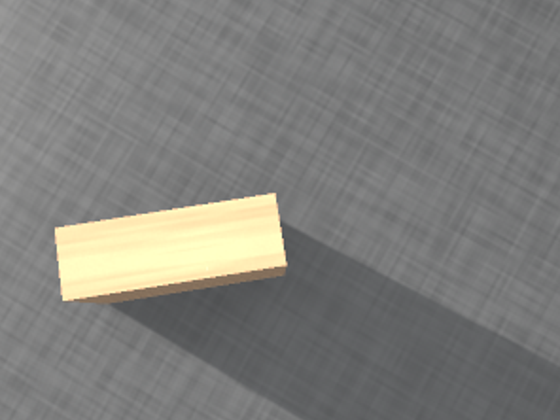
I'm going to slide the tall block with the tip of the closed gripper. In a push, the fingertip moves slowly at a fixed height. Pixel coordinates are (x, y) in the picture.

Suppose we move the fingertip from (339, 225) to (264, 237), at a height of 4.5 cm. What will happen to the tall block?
It slides along with almost no turn.
